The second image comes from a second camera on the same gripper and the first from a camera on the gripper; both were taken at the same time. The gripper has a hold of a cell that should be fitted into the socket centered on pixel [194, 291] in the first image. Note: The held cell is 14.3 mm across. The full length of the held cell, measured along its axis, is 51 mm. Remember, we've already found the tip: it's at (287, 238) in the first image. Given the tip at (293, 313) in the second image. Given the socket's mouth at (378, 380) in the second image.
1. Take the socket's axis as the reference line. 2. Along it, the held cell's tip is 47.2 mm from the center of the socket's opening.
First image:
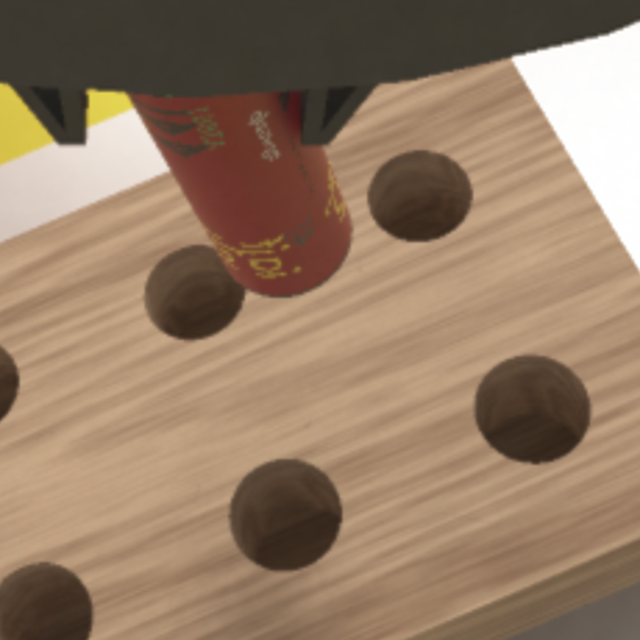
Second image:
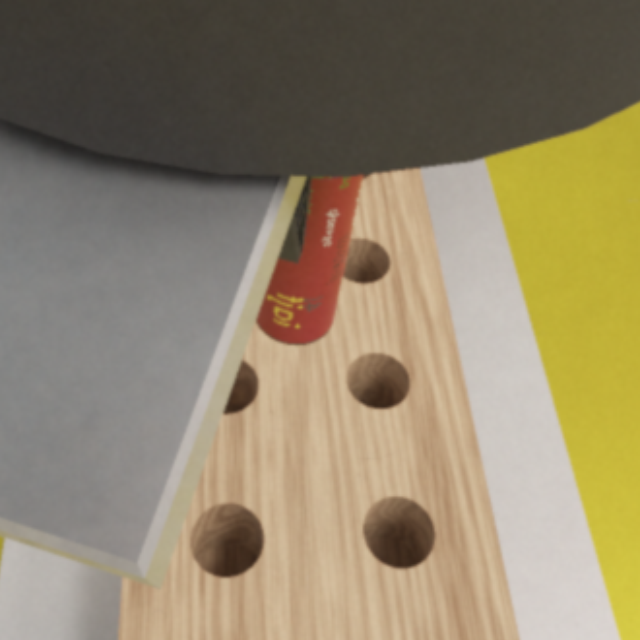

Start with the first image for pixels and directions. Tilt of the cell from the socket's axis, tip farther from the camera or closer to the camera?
closer
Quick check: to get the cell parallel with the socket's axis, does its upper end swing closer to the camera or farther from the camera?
closer
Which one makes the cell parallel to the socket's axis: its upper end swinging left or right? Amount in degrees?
3.5 degrees right
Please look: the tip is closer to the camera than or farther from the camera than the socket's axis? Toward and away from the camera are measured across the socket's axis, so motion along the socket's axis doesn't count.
closer
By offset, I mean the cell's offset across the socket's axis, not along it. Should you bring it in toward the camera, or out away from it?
Out away from it
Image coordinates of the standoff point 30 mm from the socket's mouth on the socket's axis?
(146, 193)
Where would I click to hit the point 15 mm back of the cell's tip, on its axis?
(253, 168)
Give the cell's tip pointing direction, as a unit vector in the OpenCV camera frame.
[0.27, 0.49, 0.83]
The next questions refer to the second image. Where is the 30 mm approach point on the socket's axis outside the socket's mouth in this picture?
(396, 306)
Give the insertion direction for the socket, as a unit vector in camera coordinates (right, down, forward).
[-0.06, 0.65, 0.76]
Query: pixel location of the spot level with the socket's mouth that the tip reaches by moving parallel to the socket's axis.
(282, 435)
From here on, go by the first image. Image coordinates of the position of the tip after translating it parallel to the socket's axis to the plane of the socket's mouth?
(338, 393)
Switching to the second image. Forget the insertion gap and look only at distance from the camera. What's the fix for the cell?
Move it away from the camera.
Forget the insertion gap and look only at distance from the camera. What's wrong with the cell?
Too close to the camera.
